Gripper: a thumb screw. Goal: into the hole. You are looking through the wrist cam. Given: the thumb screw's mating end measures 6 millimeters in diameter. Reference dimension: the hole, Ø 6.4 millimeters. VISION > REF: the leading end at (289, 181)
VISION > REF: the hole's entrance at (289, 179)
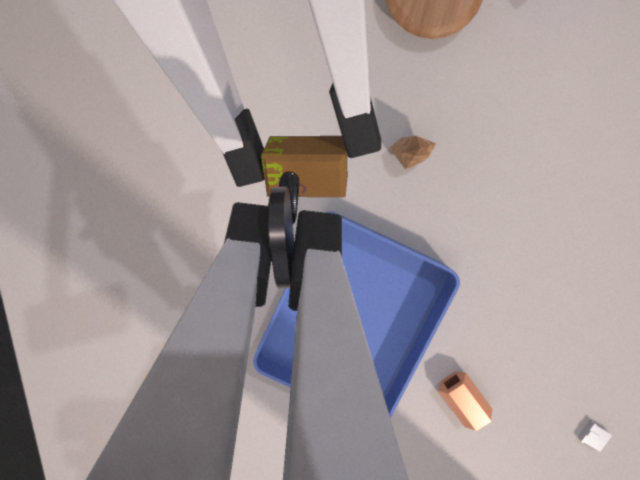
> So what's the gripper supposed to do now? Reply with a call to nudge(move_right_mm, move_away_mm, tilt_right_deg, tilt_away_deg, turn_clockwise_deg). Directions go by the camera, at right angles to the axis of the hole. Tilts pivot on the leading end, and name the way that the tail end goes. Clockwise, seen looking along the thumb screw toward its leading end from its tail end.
nudge(0.0, 8.1, -5, 1, 0)
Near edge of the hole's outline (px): (292, 171)
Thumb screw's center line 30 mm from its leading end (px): (281, 244)
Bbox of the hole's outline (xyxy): [280, 171, 299, 188]
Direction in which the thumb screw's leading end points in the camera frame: [0.02, -0.60, 0.80]
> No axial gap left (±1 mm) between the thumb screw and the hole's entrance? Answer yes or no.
No
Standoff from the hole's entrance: 0.014 m
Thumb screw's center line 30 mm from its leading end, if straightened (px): (270, 242)
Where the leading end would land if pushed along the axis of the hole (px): (296, 158)
